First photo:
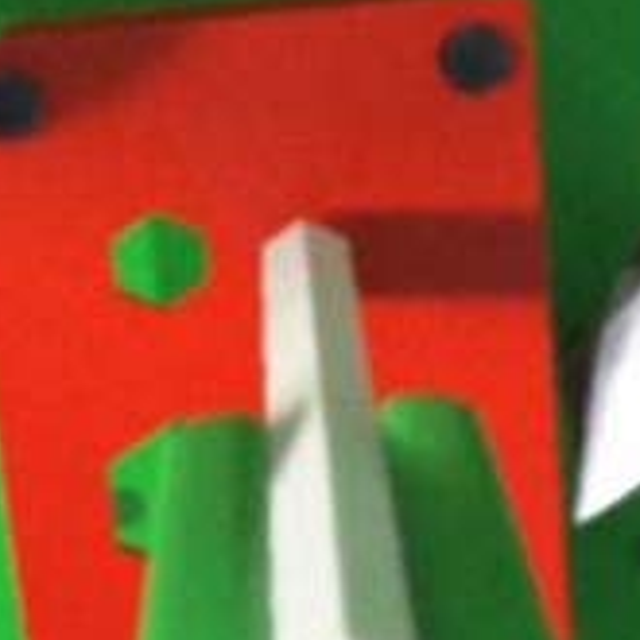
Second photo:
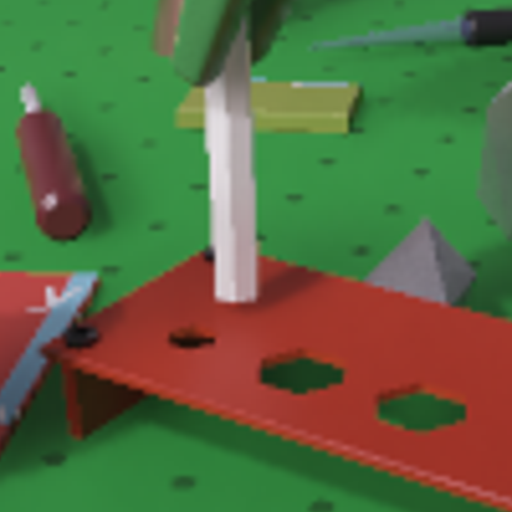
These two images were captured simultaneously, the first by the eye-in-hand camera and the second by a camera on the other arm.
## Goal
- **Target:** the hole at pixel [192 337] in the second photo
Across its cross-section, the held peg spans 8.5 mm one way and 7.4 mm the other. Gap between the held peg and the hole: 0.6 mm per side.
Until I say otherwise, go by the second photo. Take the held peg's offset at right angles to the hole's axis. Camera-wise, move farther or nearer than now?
Nearer
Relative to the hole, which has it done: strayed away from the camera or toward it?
away
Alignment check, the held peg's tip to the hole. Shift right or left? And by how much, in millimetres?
Left, 9 mm
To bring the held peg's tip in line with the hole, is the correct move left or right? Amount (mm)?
Left, 9 mm
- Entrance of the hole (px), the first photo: (160, 263)
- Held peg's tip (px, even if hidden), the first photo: (306, 263)
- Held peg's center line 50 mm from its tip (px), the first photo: (330, 504)
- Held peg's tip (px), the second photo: (237, 295)
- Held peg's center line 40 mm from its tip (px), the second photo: (228, 87)
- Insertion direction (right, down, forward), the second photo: [0.02, 0.88, 0.47]
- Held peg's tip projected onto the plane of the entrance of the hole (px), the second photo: (238, 309)
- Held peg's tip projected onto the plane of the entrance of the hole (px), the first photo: (305, 253)
